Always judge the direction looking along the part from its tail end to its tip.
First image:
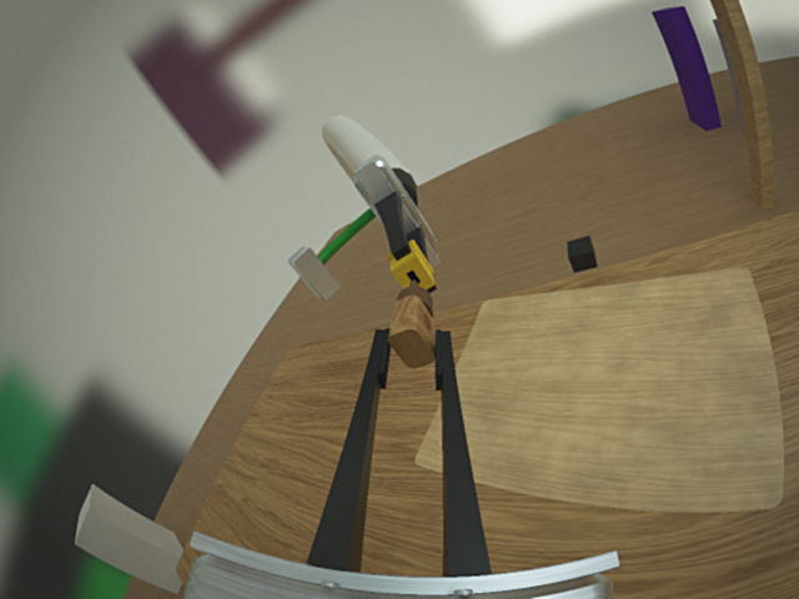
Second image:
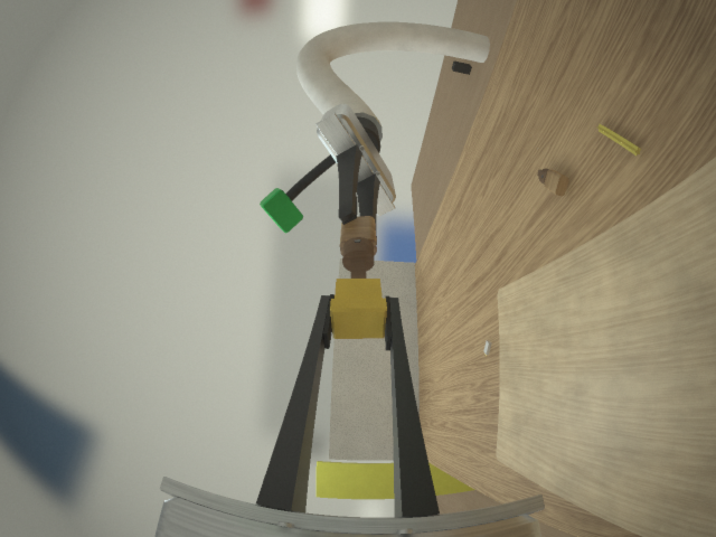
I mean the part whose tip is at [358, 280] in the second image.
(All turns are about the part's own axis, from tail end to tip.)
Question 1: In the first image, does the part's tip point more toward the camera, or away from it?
away
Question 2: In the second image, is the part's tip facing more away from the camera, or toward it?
toward
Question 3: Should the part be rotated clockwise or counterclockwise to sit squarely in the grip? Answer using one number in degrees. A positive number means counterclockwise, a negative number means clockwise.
-27
